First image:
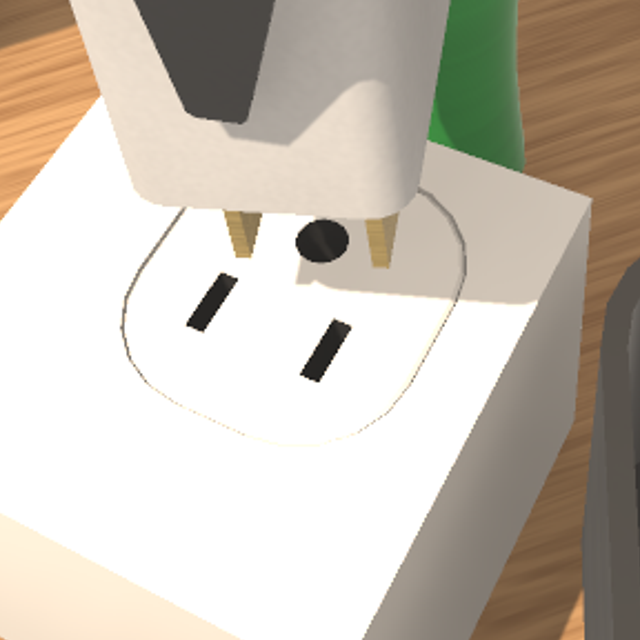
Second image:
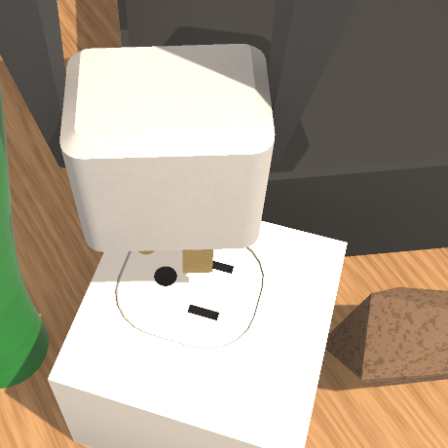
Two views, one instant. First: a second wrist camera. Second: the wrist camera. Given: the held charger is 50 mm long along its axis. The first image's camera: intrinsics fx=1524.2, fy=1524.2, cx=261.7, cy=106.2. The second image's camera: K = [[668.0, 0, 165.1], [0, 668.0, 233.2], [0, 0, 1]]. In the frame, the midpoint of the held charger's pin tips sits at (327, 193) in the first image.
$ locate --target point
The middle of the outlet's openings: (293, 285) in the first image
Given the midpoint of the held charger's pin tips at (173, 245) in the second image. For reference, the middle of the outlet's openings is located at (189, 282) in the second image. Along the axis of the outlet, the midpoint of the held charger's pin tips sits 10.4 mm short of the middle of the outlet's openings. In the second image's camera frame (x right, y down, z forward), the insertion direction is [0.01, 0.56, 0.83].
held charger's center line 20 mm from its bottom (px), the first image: (298, 45)
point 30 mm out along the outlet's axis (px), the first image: (258, 83)
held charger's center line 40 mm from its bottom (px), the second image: (167, 127)
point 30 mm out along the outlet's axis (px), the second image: (192, 206)
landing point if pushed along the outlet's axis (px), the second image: (173, 269)
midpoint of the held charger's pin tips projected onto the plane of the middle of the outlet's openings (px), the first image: (336, 257)

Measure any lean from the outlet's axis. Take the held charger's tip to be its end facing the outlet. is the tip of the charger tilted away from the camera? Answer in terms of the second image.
yes

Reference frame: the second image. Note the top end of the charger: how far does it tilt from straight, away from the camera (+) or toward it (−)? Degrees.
-2.4°

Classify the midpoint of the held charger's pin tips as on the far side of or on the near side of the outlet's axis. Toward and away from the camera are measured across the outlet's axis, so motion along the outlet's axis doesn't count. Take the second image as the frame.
far side

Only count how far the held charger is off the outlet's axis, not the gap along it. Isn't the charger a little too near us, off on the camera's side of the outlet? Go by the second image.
No

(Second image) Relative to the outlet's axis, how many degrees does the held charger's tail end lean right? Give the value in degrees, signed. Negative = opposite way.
-1.1

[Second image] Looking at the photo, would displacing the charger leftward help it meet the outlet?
No

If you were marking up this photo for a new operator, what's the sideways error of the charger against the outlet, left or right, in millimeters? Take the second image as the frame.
Left, 4 mm

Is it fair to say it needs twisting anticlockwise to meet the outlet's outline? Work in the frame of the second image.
No

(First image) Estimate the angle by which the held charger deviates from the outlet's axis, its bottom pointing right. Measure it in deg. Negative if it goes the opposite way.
1.9

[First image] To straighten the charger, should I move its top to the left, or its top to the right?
Top to the right

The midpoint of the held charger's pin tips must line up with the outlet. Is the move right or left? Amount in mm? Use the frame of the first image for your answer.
left, 5 mm

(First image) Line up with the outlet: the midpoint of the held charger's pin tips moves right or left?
left
